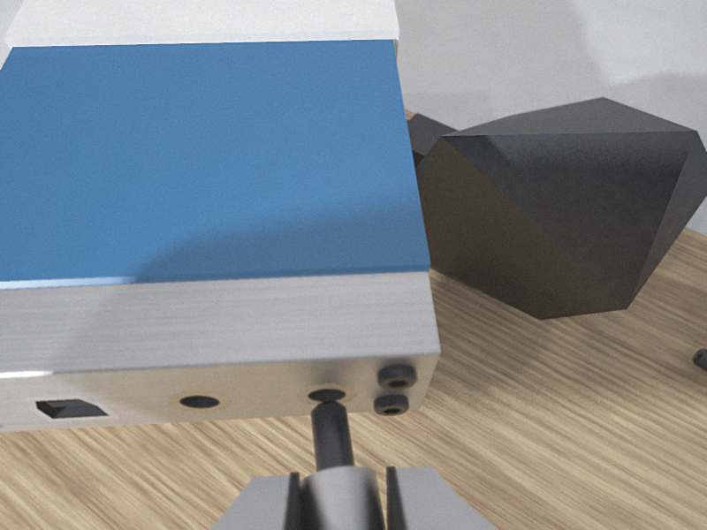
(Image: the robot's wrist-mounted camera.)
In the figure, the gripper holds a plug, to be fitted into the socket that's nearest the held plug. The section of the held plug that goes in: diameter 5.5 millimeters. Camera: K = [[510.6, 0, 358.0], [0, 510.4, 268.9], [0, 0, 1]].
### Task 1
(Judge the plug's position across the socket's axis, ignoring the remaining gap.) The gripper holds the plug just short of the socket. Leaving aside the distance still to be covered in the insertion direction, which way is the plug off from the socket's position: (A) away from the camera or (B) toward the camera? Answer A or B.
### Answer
A

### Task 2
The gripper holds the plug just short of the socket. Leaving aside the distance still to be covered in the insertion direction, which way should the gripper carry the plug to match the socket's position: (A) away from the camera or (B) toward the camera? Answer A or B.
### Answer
B

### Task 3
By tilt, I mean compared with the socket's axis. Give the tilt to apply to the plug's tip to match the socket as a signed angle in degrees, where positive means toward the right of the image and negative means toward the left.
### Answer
+5.4°

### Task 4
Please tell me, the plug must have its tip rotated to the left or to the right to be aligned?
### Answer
To the right.

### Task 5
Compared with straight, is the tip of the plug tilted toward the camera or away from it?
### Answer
The tip is tilted 5.3° away from the camera.
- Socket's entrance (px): (326, 395)
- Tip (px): (327, 406)
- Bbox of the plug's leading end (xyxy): [315, 400, 340, 411]
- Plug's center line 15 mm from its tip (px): (341, 511)
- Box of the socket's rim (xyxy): [307, 388, 345, 401]
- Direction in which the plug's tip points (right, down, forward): [-0.16, -0.77, 0.62]
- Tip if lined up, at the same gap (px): (327, 404)
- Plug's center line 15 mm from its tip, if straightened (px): (330, 514)
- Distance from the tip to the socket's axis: 0.8 mm
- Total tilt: 7.5°
